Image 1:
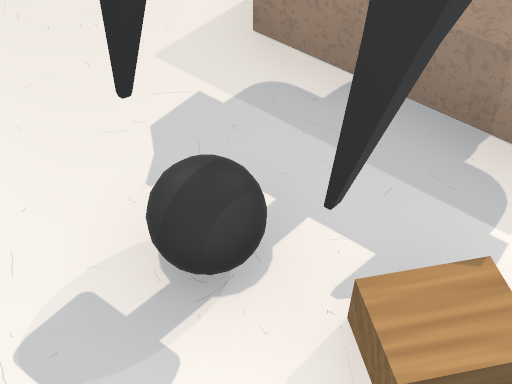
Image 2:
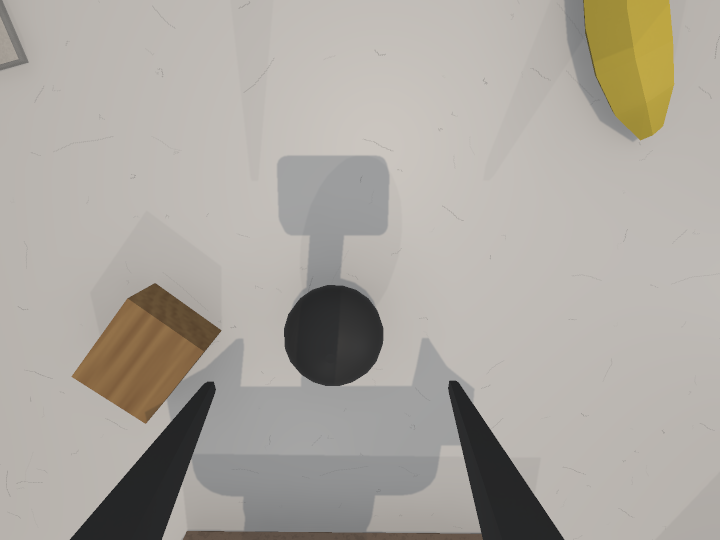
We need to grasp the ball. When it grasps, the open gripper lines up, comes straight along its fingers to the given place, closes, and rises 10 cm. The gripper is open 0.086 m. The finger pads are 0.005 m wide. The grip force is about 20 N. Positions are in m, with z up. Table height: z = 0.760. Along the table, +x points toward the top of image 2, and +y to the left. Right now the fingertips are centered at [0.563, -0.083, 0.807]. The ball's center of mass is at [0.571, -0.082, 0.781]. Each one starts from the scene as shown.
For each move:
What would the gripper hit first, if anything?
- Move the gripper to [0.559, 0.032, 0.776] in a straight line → The ball
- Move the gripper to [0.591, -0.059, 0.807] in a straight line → Nothing
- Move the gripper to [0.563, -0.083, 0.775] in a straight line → Nothing
